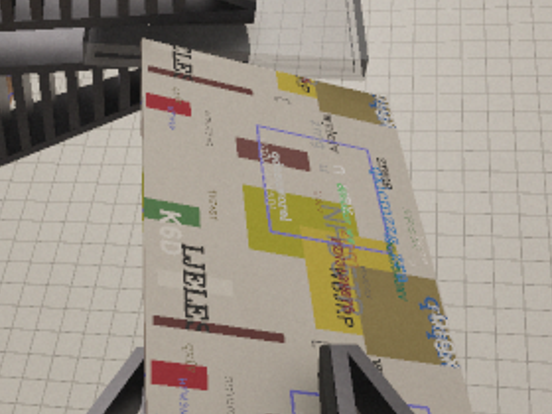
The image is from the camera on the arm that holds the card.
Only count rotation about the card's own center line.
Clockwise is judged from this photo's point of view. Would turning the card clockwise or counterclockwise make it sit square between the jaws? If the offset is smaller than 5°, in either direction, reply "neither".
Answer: counterclockwise
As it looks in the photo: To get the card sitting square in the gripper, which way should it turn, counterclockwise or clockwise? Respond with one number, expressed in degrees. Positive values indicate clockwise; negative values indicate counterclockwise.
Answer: -22
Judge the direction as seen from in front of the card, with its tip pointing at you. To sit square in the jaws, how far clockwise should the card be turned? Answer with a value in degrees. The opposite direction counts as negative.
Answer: +22
